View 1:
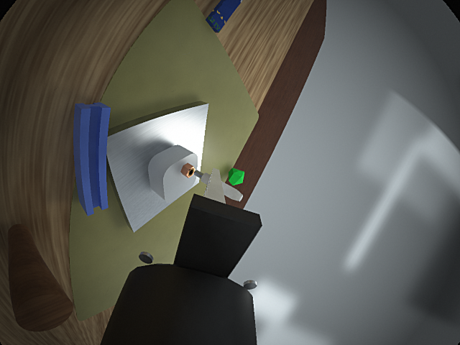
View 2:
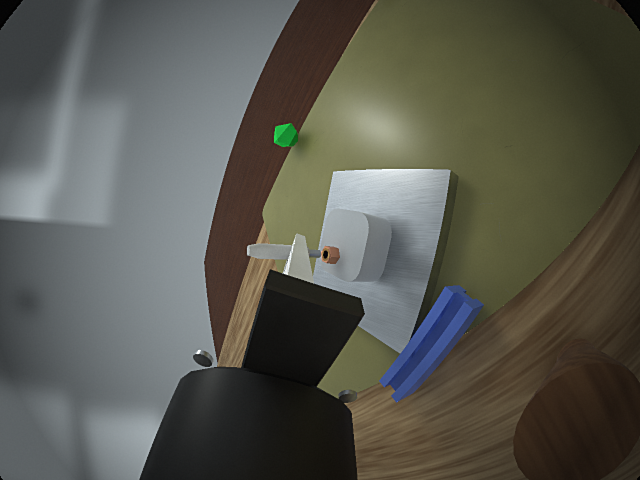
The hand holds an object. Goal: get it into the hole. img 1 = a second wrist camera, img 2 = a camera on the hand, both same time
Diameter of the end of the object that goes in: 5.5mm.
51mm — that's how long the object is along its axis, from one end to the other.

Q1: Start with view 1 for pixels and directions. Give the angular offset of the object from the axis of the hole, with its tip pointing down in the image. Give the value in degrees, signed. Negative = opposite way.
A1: 2

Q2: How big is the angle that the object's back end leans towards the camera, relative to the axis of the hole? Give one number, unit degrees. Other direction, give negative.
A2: 1

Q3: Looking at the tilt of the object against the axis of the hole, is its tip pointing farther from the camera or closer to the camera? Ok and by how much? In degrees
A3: 1° farther

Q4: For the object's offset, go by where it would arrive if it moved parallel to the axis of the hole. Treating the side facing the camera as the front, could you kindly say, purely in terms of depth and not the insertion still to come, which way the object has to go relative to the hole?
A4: Toward the front
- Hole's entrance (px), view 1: (191, 172)
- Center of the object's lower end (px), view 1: (195, 172)
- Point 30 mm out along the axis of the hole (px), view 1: (216, 188)
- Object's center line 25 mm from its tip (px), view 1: (216, 184)
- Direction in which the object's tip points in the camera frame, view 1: [-0.83, -0.45, 0.32]
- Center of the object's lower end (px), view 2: (319, 253)
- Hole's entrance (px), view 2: (325, 254)
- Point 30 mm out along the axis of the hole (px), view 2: (286, 251)
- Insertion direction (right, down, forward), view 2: [0.82, 0.07, 0.56]
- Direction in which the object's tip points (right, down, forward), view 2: [0.83, 0.04, 0.55]
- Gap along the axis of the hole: 3 mm
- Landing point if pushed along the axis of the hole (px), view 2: (323, 254)
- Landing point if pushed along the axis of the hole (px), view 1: (192, 170)

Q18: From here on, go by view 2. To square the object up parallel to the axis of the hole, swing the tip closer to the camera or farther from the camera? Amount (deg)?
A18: 1° farther

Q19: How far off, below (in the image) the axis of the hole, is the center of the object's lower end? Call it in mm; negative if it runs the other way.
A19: 0
